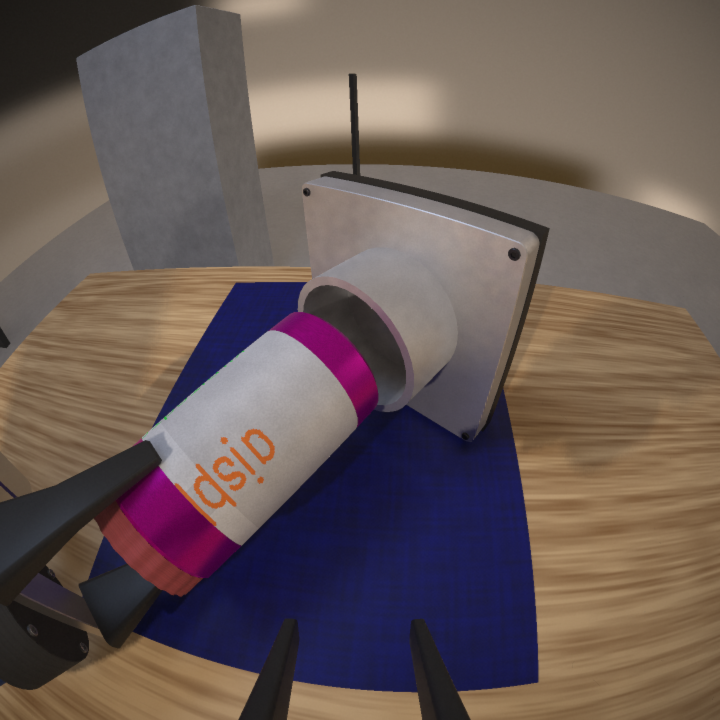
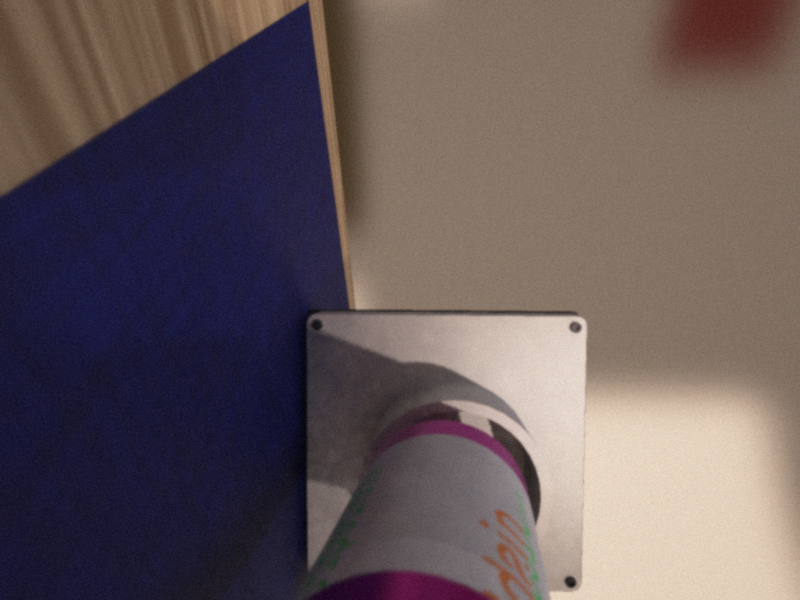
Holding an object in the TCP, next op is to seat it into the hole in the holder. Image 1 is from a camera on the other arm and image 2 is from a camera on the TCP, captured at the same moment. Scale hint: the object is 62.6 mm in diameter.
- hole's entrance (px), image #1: (349, 348)
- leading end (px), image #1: (331, 362)
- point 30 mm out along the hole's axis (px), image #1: (305, 382)
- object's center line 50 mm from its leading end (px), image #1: (256, 430)
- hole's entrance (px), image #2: (454, 496)
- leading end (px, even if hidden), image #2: (444, 498)
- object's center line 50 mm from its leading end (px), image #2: (431, 585)
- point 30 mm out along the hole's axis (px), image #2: (458, 536)
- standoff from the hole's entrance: 10 mm
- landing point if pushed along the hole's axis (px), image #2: (444, 487)
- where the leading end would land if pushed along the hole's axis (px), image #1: (345, 351)
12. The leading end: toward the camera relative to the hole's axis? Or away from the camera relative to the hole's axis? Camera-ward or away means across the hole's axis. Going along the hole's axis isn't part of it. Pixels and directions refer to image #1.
away
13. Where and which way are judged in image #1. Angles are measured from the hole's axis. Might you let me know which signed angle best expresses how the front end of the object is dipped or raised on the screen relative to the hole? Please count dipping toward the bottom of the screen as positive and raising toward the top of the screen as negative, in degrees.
-5°
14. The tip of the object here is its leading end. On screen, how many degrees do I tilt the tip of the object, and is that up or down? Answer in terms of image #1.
5°, down
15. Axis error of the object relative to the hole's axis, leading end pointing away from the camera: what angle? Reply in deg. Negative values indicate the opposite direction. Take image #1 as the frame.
-3
